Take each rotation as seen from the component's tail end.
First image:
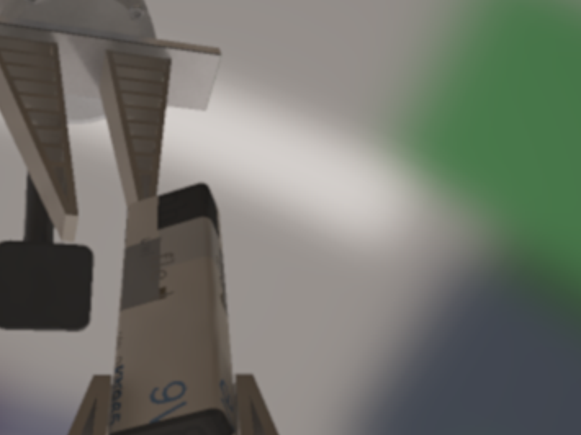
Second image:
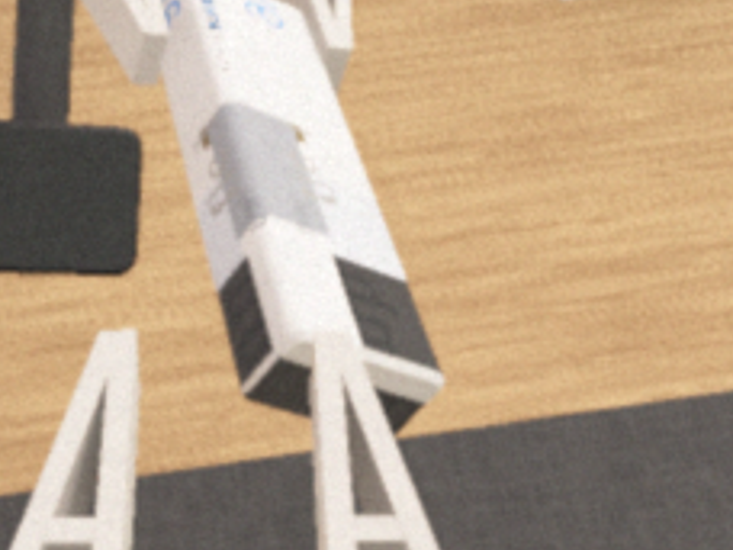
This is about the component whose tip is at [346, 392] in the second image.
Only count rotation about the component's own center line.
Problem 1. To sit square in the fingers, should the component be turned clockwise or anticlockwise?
clockwise
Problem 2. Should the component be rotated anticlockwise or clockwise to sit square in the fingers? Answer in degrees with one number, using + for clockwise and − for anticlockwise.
21
